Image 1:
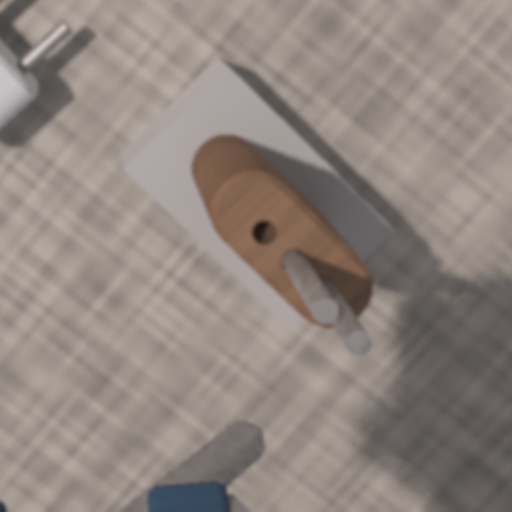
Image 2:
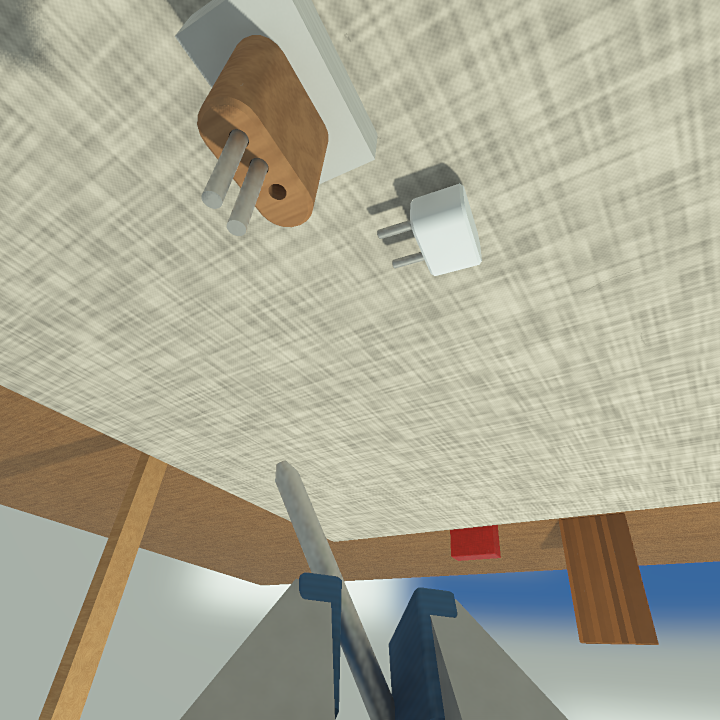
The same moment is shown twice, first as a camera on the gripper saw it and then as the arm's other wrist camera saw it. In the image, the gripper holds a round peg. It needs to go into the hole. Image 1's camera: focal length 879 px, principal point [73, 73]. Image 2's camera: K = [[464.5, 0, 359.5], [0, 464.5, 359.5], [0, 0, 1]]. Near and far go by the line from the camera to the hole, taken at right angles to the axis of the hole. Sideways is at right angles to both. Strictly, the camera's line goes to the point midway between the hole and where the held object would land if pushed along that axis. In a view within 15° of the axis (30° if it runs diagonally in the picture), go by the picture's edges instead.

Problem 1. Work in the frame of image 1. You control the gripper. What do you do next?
Swing the round peg's rear end 27° right and 22° away from the camera, pivoting on its leading end. Shift the round peg 14.6 mm right and 7.8 mm away from the camera. Then guide it straight in.
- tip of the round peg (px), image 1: [255, 432]
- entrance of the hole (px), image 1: [264, 232]
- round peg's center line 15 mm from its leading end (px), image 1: [201, 477]
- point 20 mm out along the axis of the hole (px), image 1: [282, 263]
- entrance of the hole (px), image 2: [277, 191]
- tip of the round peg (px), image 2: [281, 462]
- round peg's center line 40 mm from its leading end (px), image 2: [364, 666]
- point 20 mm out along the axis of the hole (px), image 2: [264, 234]
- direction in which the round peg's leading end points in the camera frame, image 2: [-0.43, -0.86, 0.29]
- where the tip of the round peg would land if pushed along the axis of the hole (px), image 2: [329, 211]
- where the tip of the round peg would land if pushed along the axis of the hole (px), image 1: [189, 228]

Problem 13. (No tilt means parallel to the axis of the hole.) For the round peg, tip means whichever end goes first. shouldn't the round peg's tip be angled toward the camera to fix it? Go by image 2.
no

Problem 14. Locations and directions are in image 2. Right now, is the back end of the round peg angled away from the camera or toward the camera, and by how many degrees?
Away from the camera, 8 degrees

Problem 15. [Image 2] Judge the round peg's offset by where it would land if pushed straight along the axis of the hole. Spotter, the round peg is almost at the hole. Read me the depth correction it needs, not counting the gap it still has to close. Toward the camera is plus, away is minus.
+1.1 mm

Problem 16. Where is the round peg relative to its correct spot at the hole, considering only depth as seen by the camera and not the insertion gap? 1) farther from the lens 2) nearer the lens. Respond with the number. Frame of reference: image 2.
1

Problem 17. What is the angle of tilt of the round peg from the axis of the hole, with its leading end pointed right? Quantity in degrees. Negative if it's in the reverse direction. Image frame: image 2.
-33
